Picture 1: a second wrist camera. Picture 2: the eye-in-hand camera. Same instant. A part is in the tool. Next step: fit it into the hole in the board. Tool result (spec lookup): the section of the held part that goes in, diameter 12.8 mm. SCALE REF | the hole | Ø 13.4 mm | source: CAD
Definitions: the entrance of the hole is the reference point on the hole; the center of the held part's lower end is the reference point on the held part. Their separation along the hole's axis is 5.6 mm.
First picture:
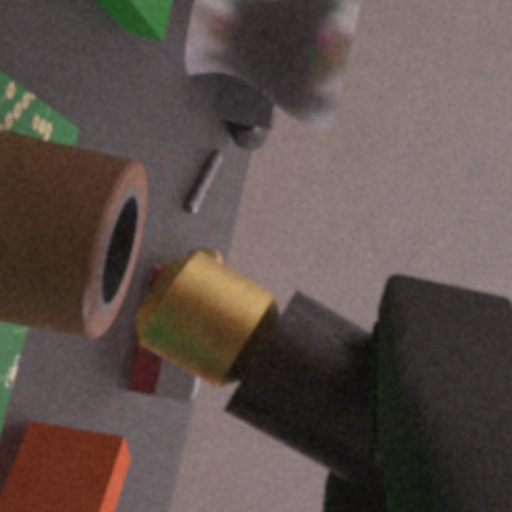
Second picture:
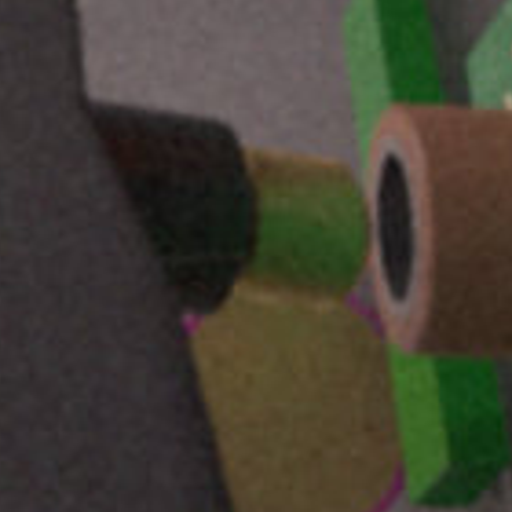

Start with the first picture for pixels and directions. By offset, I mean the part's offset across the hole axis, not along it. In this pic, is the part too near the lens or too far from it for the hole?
Too near
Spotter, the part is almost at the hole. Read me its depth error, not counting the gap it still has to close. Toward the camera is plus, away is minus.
+2.1 mm
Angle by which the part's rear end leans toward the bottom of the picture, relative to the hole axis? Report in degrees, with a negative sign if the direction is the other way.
19
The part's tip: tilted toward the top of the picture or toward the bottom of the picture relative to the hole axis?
up
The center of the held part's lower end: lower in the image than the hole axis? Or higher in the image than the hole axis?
lower
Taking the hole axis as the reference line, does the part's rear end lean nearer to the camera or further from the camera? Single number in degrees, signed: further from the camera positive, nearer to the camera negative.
0
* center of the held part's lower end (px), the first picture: (157, 289)
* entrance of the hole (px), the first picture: (120, 249)
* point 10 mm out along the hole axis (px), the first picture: (204, 267)
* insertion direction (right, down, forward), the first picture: [-0.96, -0.22, -0.17]
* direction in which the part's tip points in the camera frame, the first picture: [-0.85, -0.52, -0.12]
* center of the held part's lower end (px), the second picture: (345, 235)
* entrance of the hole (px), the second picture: (395, 226)
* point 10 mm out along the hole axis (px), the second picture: (288, 222)
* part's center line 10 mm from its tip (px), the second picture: (247, 221)
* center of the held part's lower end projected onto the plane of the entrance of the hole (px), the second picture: (407, 237)
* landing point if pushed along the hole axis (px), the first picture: (108, 279)
